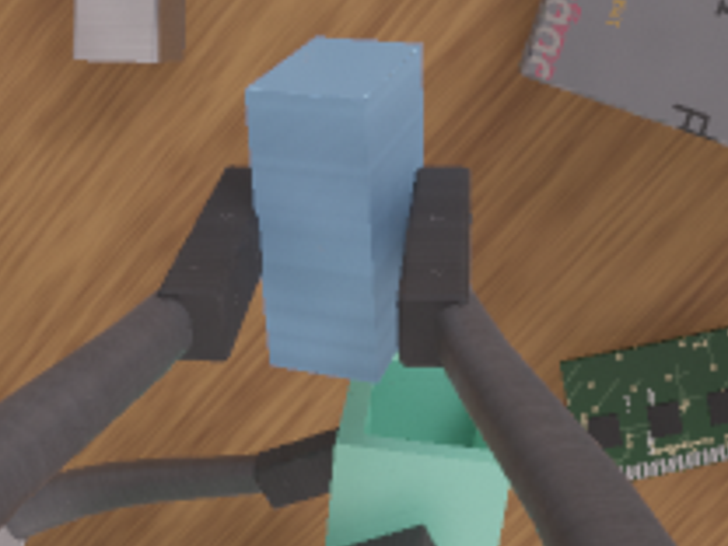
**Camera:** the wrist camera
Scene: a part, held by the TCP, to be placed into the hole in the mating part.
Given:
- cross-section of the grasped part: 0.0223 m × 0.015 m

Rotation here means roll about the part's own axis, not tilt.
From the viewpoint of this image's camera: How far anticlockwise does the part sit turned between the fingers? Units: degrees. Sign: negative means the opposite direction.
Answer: -14
